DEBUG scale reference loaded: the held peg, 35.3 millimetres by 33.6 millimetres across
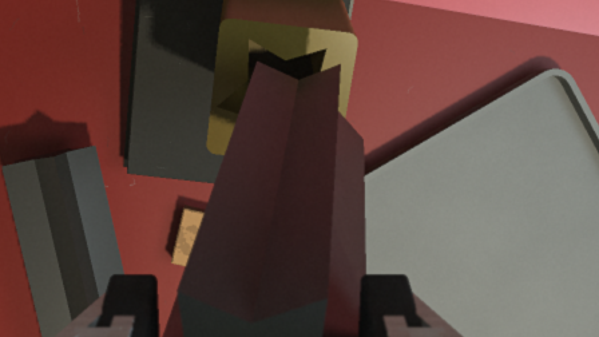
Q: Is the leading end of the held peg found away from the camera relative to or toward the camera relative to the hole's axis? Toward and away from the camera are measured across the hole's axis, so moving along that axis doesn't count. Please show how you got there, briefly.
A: Tip at x=298, y=117, hole at x=280, y=94
Gap along the axis ≈ 22.4 mm
Pushed straight in, it lands at x=294, y=90
Its miss has a component of 2.8 px toward the camera
Scale that way ≈ 3.31 px/mm
Offset = 2.8 / 3.31 = 0.8 mm
Final answer: toward
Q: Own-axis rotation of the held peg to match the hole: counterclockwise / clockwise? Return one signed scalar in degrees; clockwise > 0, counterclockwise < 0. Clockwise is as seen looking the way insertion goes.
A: 7
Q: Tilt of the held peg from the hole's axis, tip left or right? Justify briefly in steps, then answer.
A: Tip at x=298, y=117
50 mm back along its center line: x=285, y=192
If it were straight, that would be at x=307, y=194
The difference has a component of 21.8 px left
At about 4.59 px/mm, that's 21.8 / 4.59 = 4.7 mm
Its rear end leans asin(4.7 / 50) = 5° that way, so its tip points right
Final answer: right
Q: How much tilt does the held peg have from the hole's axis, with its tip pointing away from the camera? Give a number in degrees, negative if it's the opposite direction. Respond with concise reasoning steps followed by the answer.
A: Tip at x=298, y=117
50 mm back along its center line: x=285, y=192
If it were straight, that would be at x=307, y=194
The difference has a component of 3.7 px toward the camera
At about 4.18 px/mm, that's 3.7 / 4.18 = 0.9 mm
Its rear end leans asin(0.9 / 50) = 1° that way, so its tip points away from the camera
Final answer: 1
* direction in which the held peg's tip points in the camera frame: [0.09, -0.37, 0.92]
